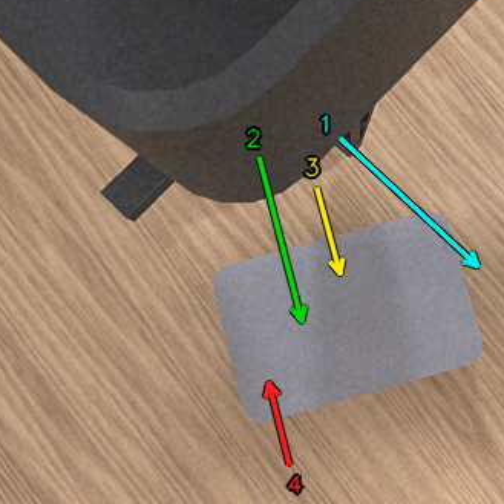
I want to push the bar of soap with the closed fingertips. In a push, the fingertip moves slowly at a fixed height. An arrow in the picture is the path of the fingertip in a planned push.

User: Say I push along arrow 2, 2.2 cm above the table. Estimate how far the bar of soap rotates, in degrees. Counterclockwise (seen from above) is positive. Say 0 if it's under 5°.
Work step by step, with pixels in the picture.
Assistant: The push goes from (259, 158) to (301, 320).
In the picture, it goes mostly down.
The center of mass is at (347, 314).
The push's line passes left of the center of mass.
Pushing down, left of the center of mass, turns it counterclockwise.
Answer: 28
